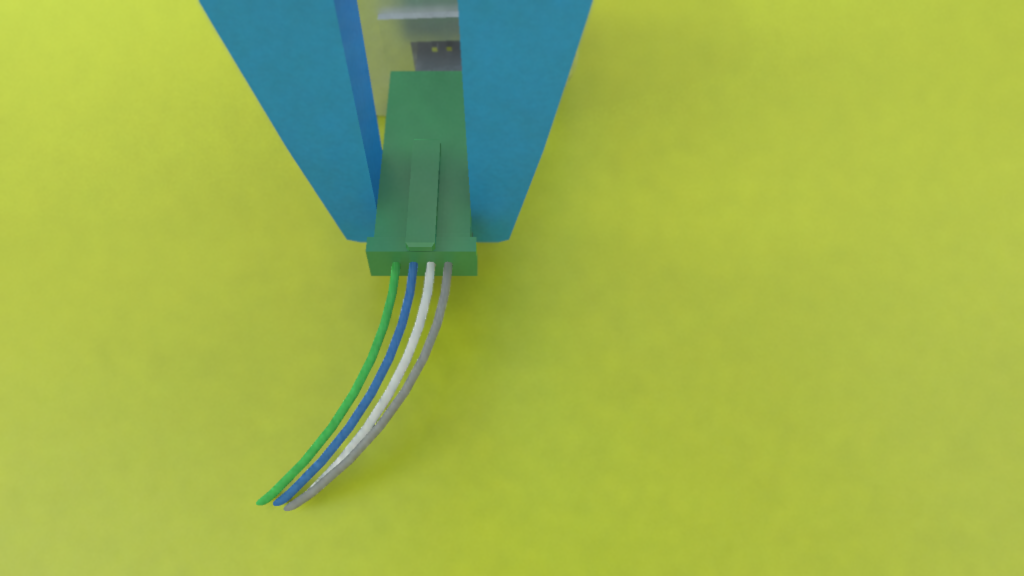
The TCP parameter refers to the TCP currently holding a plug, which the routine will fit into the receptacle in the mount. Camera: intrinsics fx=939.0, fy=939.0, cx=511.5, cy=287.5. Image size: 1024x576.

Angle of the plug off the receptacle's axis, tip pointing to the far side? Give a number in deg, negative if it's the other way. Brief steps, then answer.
Tip at (434, 81)
20 mm back along its center line: (426, 200)
If it were straight, that would be at (424, 194)
The difference has a component of 5.8 px to the far side
At about 5.53 px/mm, that's 5.8 / 5.53 = 1.0 mm
Its tail end leans asin(1.0 / 20) = 3° that way, so its tip points to the near side
So: -3

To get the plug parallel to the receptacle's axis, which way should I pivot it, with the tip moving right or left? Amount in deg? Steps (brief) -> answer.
Tip at (434, 81)
20 mm back along its center line: (426, 200)
If it were straight, that would be at (424, 194)
The difference has a component of 2.1 px right
At about 8.35 px/mm, that's 2.1 / 8.35 = 0.3 mm
Its tail end leans asin(0.3 / 20) = 1° that way, so its tip points left
So: Right, 1°

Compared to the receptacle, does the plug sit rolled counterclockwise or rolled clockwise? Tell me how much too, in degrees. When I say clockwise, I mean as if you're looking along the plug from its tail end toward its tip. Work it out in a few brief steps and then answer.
Across its tip, its midline runs from (392, 81) to (475, 81)
Matched to the receptacle, that would run from (392, 83) to (475, 80)
So it's rolled about 3° clockwise
So: Clockwise, 3°

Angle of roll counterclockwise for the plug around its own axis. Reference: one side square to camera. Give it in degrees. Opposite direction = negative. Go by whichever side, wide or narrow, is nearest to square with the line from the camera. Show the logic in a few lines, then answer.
Across its tip, its midline runs from (392, 81) to (475, 81)
Square to the camera, that would run from (392, 78) to (475, 85)
So it's rolled about 7° counterclockwise
So: 7

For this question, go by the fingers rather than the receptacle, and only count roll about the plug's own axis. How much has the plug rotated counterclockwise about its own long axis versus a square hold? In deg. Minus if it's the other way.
0
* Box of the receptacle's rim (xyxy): [410, 38, 500, 72]
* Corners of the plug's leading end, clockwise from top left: (390, 69), (475, 69), (476, 94), (394, 94)
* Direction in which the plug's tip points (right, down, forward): [0.00, -0.84, 0.55]
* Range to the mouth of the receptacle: 13.2 cm
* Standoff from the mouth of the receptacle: 5.5 mm
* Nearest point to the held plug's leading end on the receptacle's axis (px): (454, 83)
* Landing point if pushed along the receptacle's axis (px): (436, 54)
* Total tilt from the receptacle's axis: 3°
